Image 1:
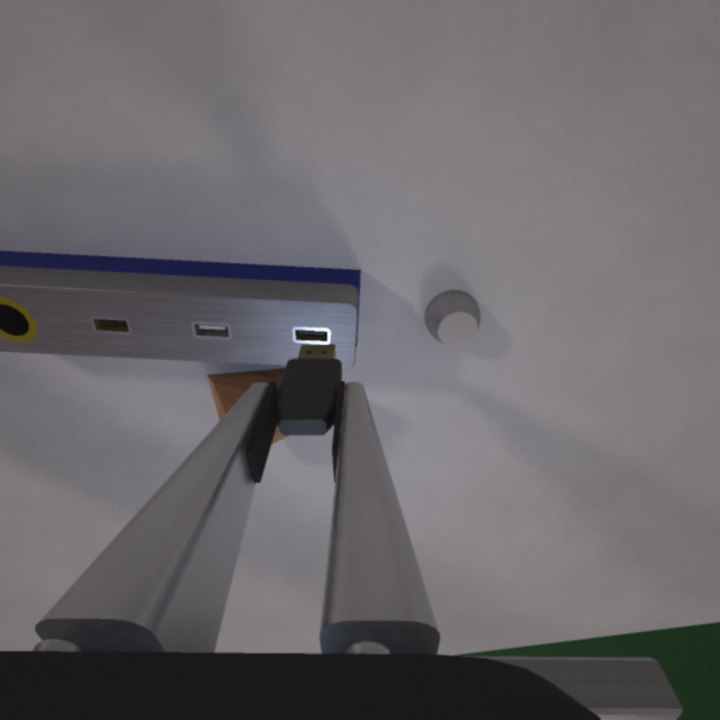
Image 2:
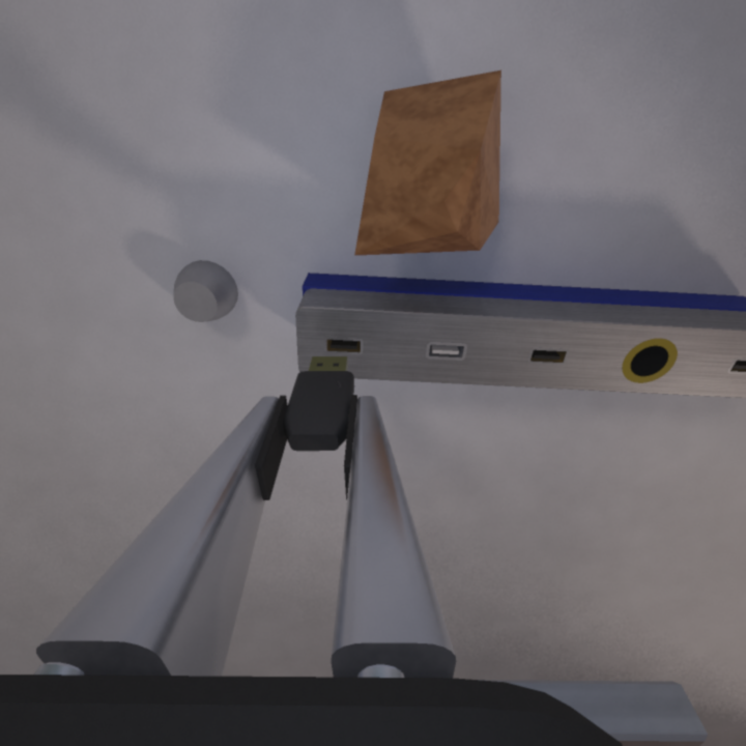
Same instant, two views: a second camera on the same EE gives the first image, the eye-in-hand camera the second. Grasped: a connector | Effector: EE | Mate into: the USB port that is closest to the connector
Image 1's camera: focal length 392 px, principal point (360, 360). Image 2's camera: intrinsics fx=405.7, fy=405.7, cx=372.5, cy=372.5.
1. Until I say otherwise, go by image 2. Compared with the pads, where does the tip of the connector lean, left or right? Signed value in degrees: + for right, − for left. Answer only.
0
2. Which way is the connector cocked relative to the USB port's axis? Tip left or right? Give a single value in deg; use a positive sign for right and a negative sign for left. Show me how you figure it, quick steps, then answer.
Tip at (330, 361)
30 mm back along its center line: (319, 416)
If it were straight, that would be at (319, 416)
The difference has a component of 0.0 px right
At about 3.62 px/mm, that's 0.0 / 3.62 = 0.0 mm
Its rear end leans asin(0.0 / 30) = 0° that way
Answer: 0
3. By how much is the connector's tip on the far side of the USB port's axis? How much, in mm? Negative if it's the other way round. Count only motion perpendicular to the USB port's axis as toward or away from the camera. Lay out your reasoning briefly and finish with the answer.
Image 2: tip at (330, 361), USB port at (343, 345)
Image 1: tip at (318, 349), USB port at (311, 335)
Let g be the gap along the axis, d the offset away from image 2's camera, and s the offset to the right in image 2
s ≈ -3.7 mm
In image 2 it looks 6.1 mm out along the axis: 0.48 g + 0.88 d + 0.02 s = 6.1
In image 1 it looks 4.1 mm out along the axis: 0.49 g - 0.87 d + 0.07 s = 4.1
Solving: g = 10.8 mm, d = 1.1 mm
Answer: 1.1
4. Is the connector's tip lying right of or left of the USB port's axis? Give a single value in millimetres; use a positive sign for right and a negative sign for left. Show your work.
Tip at (330, 361), USB port at (343, 345)
Gap along the axis ≈ 10.9 mm
Pushed straight in, it lands at (333, 346)
Its miss has a component of 10.2 px left
Scale that way ≈ 2.76 px/mm
Offset = 10.2 / 2.76 = 3.7 mm
Answer: -3.7
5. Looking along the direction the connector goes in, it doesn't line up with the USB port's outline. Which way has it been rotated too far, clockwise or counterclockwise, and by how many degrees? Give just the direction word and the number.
counterclockwise 4
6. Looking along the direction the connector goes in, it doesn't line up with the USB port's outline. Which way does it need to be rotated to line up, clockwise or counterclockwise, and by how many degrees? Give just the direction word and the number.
clockwise 4
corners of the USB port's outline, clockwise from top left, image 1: (295, 329), (327, 330), (327, 342), (295, 340)
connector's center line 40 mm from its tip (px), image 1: (303, 425)
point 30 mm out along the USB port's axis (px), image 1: (300, 381)
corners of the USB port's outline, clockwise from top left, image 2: (326, 339), (360, 340), (360, 352), (326, 350)
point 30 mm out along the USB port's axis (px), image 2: (336, 393)
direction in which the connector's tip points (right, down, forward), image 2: [0.01, -0.53, 0.85]
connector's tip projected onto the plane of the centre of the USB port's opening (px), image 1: (321, 334)
